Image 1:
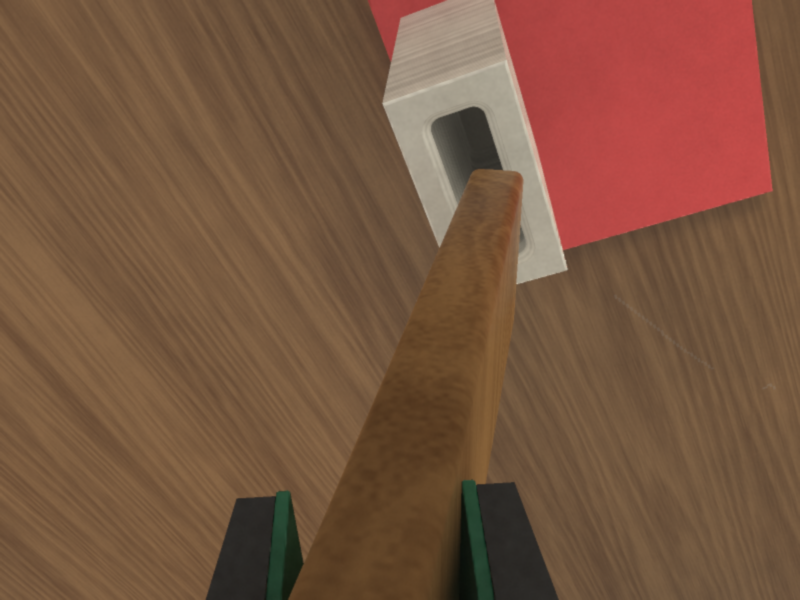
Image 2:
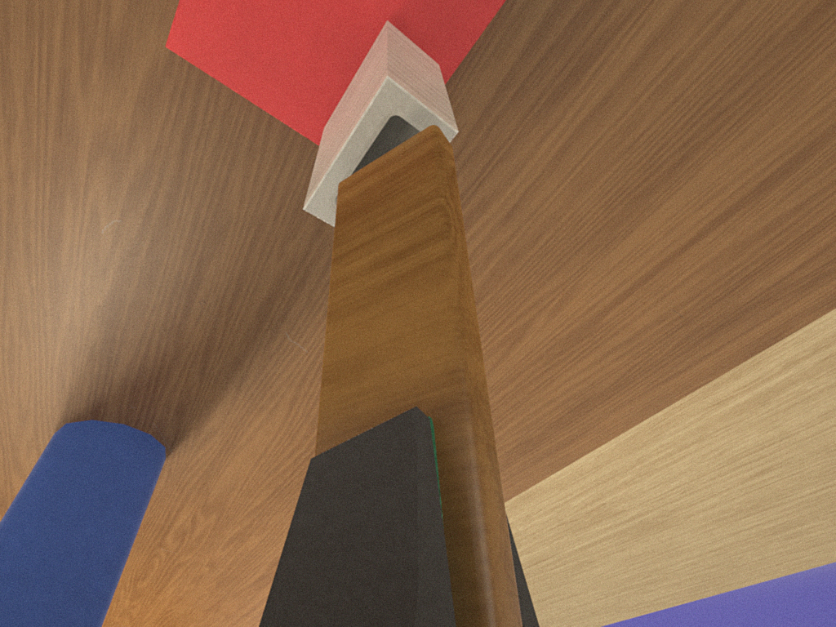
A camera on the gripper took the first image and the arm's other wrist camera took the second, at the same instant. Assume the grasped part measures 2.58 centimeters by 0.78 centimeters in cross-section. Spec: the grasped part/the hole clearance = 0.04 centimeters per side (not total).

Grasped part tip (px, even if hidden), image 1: (493, 249)
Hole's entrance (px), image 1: (480, 192)
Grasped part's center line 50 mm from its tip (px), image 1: (437, 458)
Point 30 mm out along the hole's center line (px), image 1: (489, 300)
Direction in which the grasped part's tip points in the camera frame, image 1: [0.22, -0.46, 0.86]
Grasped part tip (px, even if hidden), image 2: (393, 166)
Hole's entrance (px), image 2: (376, 173)
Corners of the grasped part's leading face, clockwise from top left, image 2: (340, 183), (434, 124), (450, 148), (358, 201)
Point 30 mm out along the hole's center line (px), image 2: (373, 249)
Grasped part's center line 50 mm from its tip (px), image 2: (397, 378)
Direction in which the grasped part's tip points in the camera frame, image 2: [-0.05, -0.83, 0.55]
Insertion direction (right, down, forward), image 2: [-0.05, -0.71, 0.71]
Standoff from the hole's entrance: 7.1 mm
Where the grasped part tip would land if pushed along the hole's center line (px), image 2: (393, 152)
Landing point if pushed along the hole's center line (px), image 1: (491, 227)
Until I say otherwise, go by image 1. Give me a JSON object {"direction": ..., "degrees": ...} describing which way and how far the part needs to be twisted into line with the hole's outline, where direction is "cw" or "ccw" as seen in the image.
{"direction": "ccw", "degrees": 19}
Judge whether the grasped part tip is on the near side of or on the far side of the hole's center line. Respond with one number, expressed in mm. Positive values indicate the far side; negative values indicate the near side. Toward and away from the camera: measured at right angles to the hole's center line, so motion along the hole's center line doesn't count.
6.3
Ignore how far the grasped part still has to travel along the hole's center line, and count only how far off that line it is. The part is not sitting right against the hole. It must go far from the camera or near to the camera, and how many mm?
Near to the camera, by 6.3 mm.
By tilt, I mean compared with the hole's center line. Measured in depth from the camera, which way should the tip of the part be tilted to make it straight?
Toward the camera
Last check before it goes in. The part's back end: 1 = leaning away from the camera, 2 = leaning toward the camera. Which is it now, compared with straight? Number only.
2
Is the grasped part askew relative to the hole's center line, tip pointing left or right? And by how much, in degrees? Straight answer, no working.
Right, 8 deg
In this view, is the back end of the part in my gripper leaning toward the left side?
Yes
